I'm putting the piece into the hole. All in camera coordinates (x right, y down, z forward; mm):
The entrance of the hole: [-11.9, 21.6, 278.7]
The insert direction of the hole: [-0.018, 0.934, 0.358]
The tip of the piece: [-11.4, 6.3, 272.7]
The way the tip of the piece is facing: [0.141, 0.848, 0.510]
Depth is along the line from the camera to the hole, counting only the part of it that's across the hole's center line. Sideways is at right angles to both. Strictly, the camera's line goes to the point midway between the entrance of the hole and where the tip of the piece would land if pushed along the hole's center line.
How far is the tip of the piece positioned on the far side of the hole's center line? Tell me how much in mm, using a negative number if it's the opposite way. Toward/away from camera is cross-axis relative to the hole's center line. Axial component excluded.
-0.2
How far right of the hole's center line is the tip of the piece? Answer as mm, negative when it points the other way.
0.2
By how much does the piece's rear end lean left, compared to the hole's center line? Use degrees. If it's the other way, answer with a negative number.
9
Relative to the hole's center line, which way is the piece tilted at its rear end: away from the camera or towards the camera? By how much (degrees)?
10° towards
